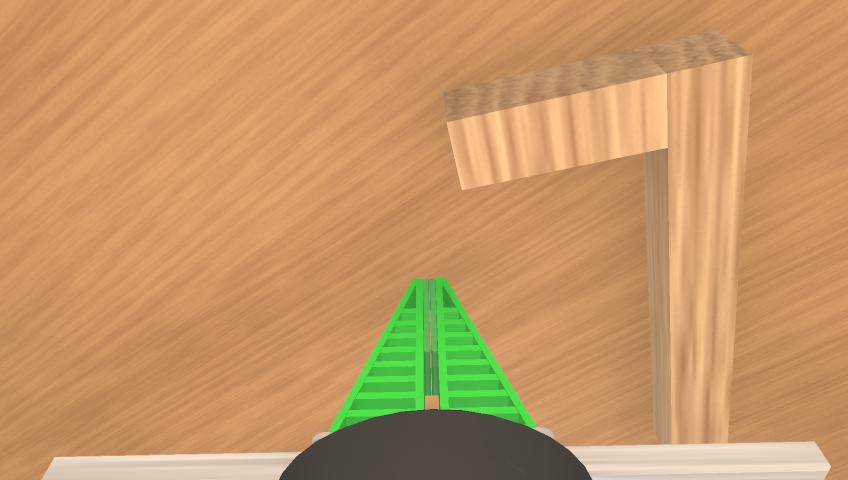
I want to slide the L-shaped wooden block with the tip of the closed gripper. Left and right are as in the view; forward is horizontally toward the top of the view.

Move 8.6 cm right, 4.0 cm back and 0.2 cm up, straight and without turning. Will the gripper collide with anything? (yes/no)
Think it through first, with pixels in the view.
Path of the gripper's tip: (429, 300) to (723, 411)
Height above the table: 1.0 cm to 1.2 cm
After 6.4 cm, a finger hits the L-shaped wooden block at (671, 377).
Answer: yes

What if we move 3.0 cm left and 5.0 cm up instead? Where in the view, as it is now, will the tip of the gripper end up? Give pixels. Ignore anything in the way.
(273, 469)

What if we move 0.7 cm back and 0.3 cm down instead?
(429, 314)

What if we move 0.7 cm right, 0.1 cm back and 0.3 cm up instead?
(458, 309)

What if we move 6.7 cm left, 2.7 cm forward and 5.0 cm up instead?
(22, 364)
